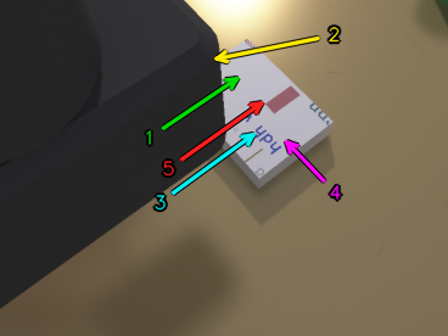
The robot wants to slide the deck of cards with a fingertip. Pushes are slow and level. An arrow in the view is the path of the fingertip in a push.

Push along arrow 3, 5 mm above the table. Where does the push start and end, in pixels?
From (173, 192) to (252, 134)

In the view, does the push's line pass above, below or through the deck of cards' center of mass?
Below it

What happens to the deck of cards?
It slides, and turns counterclockwise by about 20° (seen from above).
